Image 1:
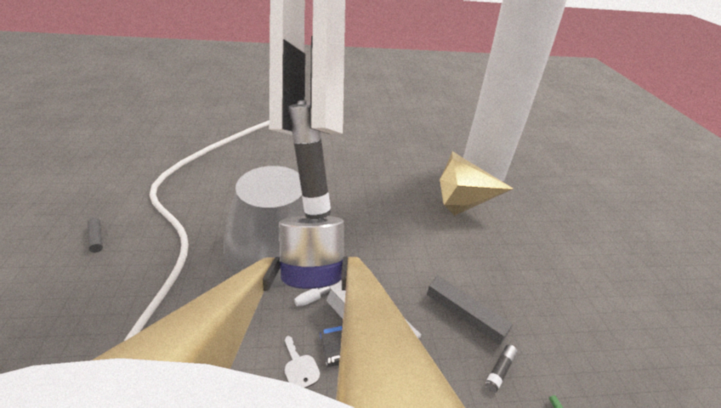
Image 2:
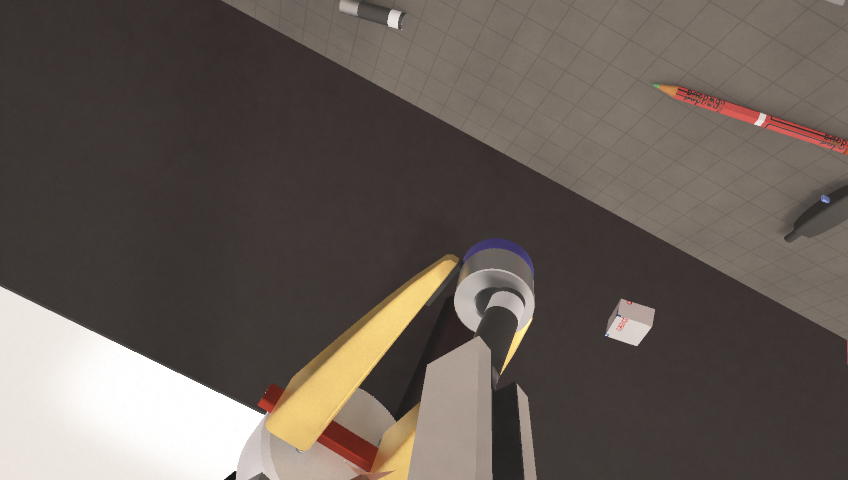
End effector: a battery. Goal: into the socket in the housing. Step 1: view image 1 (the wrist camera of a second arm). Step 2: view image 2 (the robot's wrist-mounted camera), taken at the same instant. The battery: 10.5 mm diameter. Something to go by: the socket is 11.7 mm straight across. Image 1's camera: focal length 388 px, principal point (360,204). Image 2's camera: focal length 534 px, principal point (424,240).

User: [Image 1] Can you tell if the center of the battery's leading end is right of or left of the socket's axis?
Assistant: Right

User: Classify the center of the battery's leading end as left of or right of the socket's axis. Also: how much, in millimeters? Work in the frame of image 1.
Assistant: Right, 3 mm

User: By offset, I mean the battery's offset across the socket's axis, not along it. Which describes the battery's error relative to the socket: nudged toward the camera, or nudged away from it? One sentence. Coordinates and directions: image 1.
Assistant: It's nudged away from the camera.

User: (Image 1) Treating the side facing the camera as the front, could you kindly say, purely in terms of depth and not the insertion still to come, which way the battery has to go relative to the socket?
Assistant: Toward the front

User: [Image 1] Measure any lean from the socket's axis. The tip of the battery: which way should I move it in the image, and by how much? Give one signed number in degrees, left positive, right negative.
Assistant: 7°

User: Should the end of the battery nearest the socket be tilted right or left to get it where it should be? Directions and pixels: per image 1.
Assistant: left

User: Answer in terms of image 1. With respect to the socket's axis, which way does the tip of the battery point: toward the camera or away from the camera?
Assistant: Away
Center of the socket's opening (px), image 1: (311,220)
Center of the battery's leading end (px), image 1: (318,214)
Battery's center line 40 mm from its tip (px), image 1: (304,115)
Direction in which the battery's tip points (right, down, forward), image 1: [0.09, 0.92, 0.38]
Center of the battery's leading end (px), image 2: (508,299)
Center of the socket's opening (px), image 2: (493,304)
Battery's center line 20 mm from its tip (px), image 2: (490,344)
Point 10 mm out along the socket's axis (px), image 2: (492,322)
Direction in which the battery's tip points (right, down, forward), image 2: [0.37, -0.54, 0.76]
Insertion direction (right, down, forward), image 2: [0.17, -0.42, 0.89]
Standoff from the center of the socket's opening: 1 mm
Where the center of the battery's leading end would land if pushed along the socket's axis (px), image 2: (509,297)
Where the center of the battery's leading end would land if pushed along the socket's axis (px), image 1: (318,218)

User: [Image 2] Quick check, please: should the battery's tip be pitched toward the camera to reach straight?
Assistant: No

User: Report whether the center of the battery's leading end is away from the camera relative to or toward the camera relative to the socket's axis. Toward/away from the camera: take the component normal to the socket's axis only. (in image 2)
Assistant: Toward

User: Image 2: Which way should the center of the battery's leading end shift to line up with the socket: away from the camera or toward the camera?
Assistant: Away
